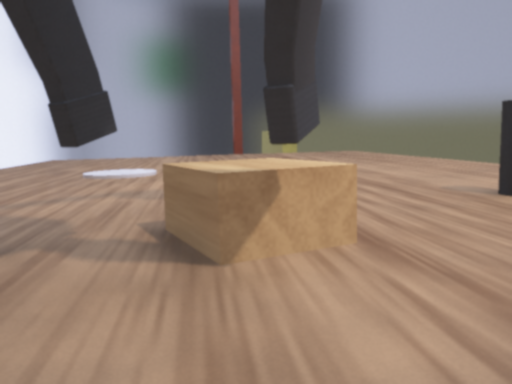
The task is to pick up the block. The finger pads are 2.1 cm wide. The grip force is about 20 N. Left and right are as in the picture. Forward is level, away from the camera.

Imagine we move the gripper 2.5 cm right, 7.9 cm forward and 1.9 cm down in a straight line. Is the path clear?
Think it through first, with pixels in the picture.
Path of the gripper's tip: (181, 136) to (252, 171)
Height above the table: 4.5 cm to 2.6 cm
After 4.3 cm, a finger hits the block at (301, 166).
Answer: No.
